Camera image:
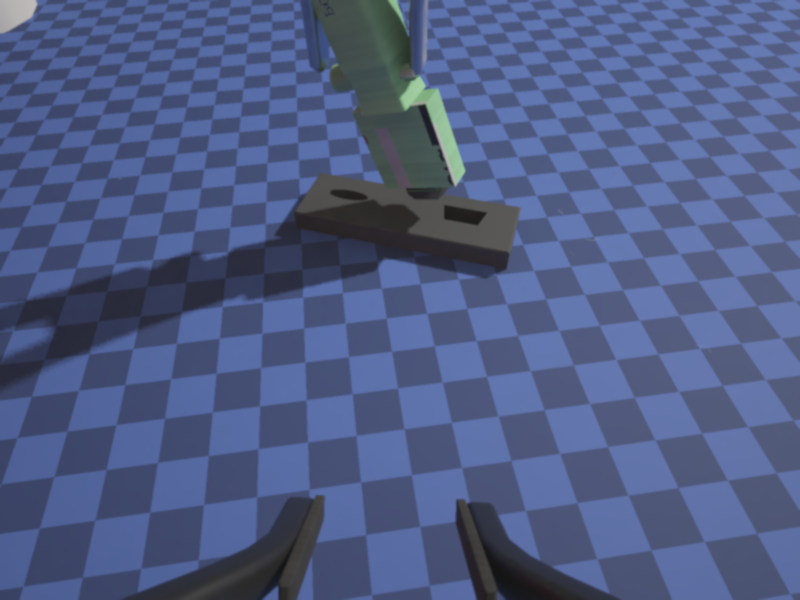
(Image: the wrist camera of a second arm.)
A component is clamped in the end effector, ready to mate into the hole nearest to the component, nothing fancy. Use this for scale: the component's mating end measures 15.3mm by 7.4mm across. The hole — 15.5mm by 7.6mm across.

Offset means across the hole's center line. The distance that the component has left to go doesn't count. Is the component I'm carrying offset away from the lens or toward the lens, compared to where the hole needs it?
It's offset away from the lens.
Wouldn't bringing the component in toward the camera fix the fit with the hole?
Yes
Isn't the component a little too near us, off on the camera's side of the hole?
No
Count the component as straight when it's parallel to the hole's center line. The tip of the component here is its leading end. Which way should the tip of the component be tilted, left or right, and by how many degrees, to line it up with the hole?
Left, 20 degrees
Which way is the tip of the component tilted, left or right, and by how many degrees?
Right, 20 degrees
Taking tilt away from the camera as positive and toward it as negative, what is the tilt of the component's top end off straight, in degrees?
+4°
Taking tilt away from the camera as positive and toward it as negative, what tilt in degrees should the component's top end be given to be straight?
-4°
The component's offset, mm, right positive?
-12 mm
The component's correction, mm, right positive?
12 mm
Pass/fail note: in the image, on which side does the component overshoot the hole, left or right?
Left
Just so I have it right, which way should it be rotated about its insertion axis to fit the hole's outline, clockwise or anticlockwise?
Anticlockwise
